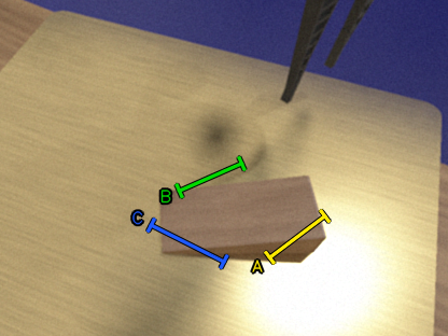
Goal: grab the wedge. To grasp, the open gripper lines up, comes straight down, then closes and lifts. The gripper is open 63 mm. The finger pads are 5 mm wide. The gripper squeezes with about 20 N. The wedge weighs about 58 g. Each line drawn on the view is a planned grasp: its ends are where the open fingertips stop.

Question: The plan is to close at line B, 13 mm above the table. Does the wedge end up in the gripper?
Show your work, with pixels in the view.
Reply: Open fingertips: [179, 190] and [241, 163]
Way in: clear.
Between the pads: nothing. They close 4 mm short of it.
Answer: No
